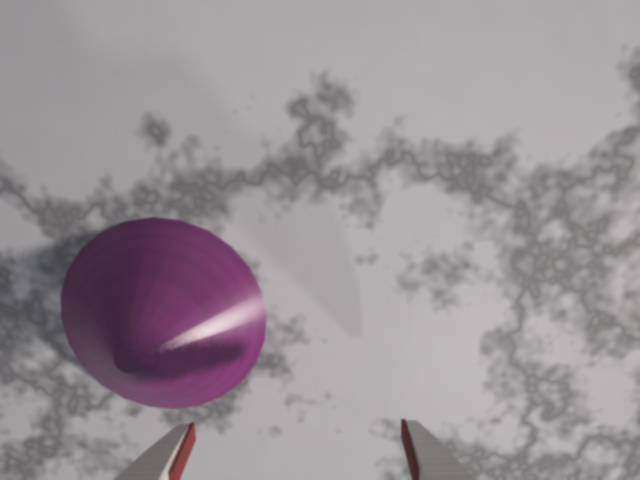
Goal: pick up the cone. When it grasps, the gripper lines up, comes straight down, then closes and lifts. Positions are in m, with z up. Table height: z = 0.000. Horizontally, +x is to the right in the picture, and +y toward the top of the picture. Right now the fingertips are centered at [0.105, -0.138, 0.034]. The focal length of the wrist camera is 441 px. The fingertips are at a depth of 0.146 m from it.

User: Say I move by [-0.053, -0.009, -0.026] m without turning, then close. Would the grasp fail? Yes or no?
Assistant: Yes

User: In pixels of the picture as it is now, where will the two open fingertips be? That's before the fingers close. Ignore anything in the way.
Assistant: [82, 405] and [254, 402]

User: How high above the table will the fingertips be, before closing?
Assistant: 0.008 m

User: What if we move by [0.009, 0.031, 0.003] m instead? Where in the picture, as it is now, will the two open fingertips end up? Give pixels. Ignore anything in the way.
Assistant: [215, 351] and [436, 347]

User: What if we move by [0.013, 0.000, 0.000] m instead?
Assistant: [235, 430] and [440, 427]
